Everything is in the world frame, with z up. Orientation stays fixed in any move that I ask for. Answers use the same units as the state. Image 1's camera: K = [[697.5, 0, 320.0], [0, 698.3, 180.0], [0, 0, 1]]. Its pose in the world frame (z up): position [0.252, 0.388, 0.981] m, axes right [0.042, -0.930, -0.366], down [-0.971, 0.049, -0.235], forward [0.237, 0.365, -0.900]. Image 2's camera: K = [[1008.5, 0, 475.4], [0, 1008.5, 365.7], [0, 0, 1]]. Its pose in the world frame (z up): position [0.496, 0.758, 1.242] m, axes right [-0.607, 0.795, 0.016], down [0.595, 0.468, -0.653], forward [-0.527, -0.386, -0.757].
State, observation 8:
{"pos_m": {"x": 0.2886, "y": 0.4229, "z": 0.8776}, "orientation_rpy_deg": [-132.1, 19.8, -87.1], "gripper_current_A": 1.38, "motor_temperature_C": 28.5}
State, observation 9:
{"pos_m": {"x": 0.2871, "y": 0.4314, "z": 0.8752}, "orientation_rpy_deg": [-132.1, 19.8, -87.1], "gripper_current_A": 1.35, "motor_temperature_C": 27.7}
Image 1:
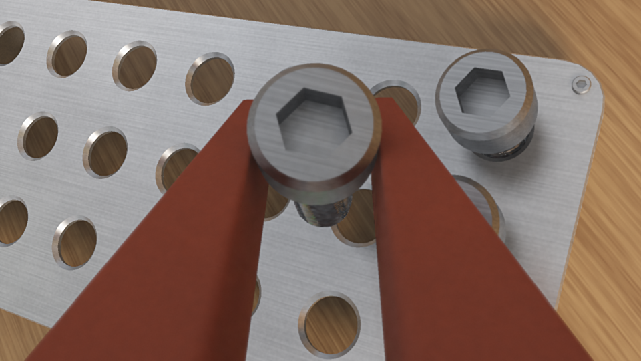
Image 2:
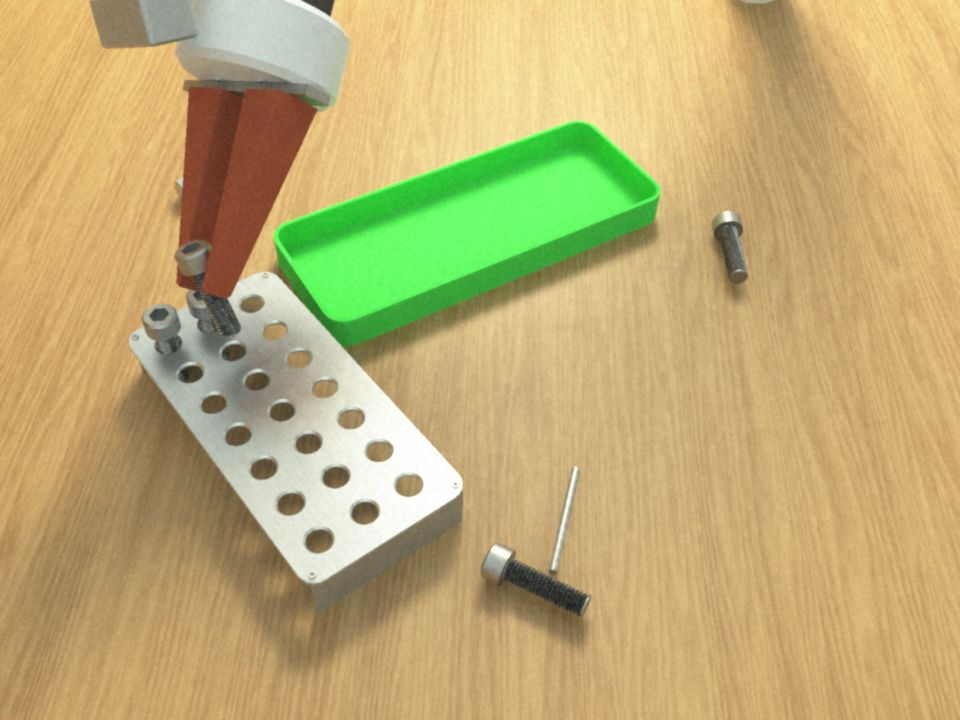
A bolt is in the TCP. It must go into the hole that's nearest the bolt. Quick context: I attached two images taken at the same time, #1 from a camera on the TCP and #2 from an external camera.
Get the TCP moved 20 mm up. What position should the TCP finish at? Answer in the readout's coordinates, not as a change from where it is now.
{"x": 0.2871, "y": 0.4314, "z": 0.8952}
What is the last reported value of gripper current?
1.35 A
